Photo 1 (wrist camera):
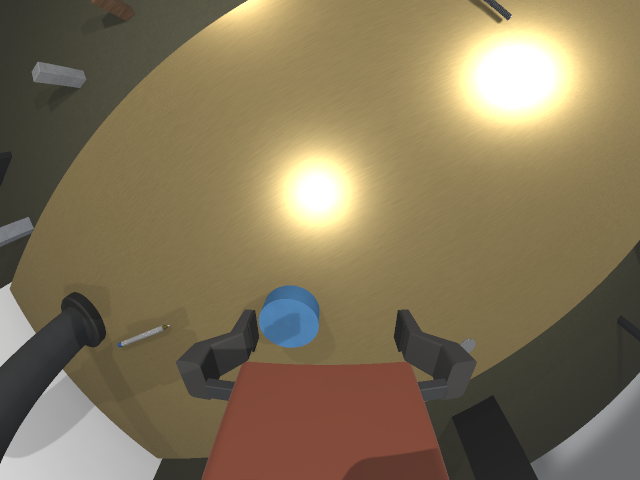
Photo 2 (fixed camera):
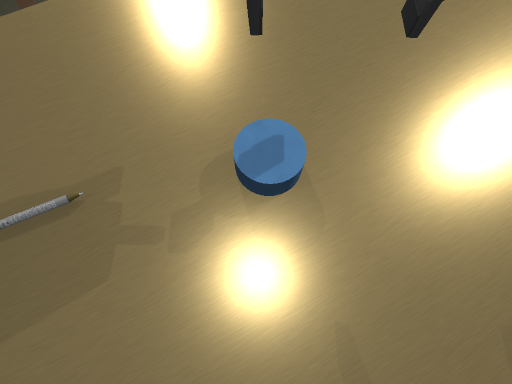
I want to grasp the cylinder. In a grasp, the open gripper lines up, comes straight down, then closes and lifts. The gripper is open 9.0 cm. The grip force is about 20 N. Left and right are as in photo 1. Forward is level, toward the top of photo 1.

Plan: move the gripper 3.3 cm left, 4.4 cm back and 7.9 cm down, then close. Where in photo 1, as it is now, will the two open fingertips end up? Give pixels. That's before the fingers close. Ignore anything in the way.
(247, 313) and (338, 315)

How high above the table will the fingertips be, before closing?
2.2 cm

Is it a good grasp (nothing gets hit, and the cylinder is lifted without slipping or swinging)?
Yes
